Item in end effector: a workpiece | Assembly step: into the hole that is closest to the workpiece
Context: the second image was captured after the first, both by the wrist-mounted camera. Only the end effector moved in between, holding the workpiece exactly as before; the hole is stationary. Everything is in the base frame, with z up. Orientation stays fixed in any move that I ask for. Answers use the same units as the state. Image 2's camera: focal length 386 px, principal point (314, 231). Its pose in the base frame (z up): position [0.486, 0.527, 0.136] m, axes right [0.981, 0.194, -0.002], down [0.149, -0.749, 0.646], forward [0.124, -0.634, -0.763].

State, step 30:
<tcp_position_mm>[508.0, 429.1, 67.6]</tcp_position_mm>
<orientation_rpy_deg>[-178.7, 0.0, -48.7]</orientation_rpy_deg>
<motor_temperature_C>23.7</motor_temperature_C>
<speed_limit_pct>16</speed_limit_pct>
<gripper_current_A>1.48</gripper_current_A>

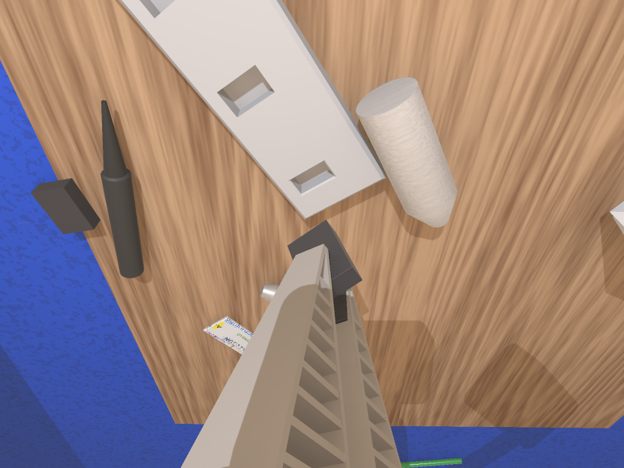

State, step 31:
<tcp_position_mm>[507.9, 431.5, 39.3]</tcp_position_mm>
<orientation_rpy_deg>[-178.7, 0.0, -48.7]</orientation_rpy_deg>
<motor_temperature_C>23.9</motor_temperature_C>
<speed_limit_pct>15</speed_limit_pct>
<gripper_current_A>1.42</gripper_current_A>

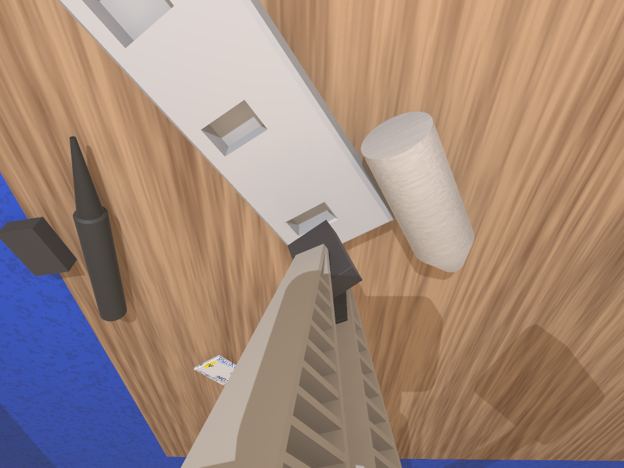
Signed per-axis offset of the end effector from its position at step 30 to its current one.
[-0.1, 2.4, -28.3]
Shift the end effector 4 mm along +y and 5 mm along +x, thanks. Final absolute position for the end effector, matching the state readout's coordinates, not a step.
[512.9, 435.5, 39.3]
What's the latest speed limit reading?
15%
